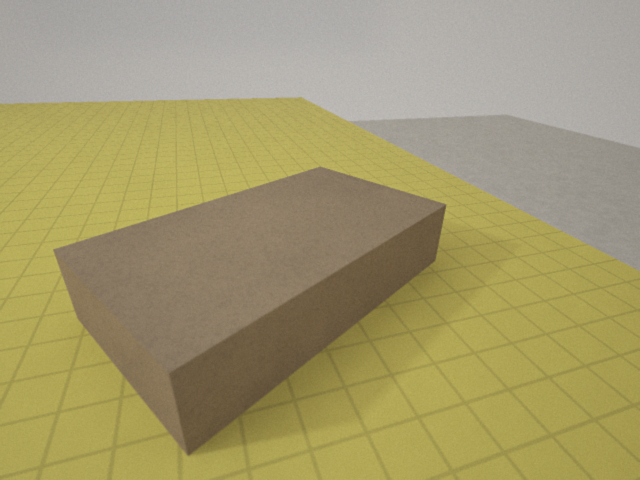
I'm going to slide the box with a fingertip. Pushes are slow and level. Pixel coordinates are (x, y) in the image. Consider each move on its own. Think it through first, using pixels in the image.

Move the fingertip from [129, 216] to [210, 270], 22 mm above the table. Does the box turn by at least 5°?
Center of mass: [279, 256]
Looking along the push, its line passes 36 mm right of the center of mass.
Pushing on the right turns it counterclockwise.
Answer: Yes

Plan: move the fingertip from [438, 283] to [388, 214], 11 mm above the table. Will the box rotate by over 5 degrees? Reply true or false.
Center of mass: [279, 256]
Looking along the push, its line passes 84 mm right of the center of mass.
Pushing on the right turns it counterclockwise.
Answer: true

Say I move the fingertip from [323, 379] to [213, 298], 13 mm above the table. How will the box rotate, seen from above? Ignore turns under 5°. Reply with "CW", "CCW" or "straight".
Center of mass: [279, 256]
Looking along the push, its line passes 42 mm left of the center of mass.
Pushing on the left turns it clockwise.
Answer: CW
